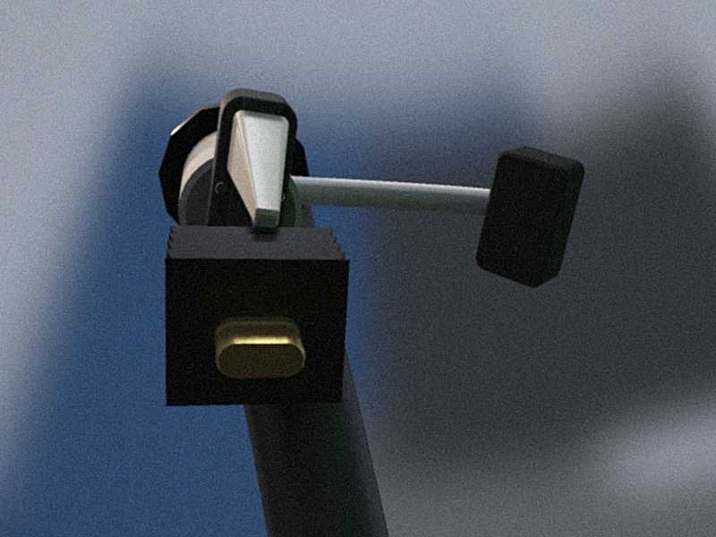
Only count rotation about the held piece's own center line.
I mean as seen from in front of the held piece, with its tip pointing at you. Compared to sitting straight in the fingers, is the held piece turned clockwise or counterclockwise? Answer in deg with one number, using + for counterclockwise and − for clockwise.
6.6
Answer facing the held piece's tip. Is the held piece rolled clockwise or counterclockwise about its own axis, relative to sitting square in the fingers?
Counterclockwise
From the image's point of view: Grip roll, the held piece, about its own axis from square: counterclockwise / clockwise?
Counterclockwise
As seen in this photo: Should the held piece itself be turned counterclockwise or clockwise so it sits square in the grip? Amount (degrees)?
6.6° clockwise
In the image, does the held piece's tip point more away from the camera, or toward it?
Toward
